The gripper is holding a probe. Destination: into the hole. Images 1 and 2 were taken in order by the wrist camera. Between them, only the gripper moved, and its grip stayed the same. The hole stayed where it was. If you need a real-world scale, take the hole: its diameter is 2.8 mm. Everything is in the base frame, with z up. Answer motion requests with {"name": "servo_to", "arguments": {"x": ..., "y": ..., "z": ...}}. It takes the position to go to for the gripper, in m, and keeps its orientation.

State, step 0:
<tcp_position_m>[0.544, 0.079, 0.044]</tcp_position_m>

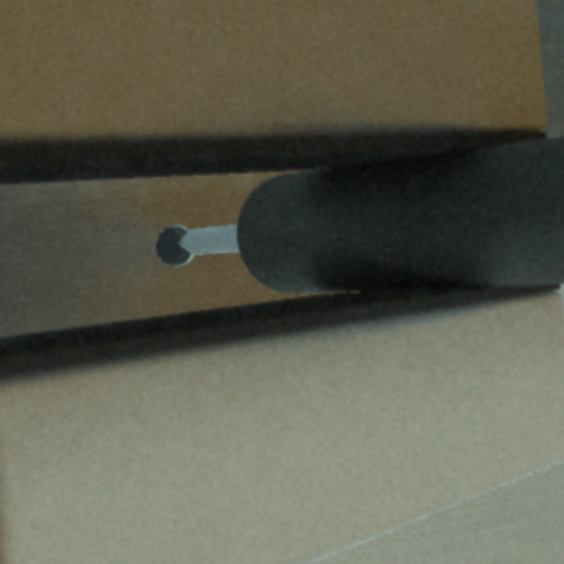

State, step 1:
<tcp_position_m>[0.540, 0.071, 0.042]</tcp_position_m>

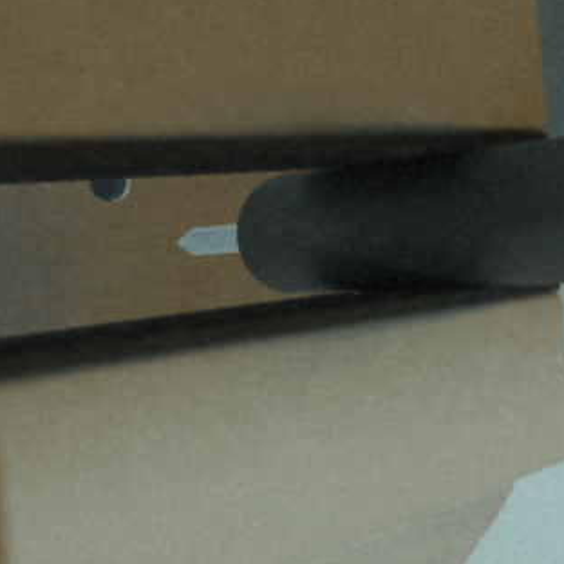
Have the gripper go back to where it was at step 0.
{"name": "servo_to", "arguments": {"x": 0.544, "y": 0.079, "z": 0.044}}
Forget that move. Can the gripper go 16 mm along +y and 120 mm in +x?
{"name": "servo_to", "arguments": {"x": 0.660, "y": 0.087, "z": 0.042}}
